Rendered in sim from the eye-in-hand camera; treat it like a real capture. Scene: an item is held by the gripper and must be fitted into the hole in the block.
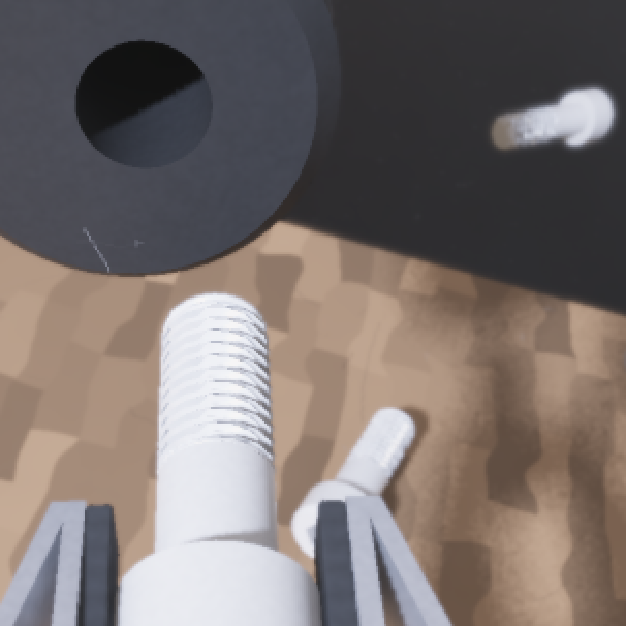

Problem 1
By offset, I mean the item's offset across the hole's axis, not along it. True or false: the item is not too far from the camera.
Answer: False

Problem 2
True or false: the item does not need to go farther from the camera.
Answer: True

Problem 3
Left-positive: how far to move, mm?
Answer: 6.2 mm

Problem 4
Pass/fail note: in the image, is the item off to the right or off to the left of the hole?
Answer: Off to the right
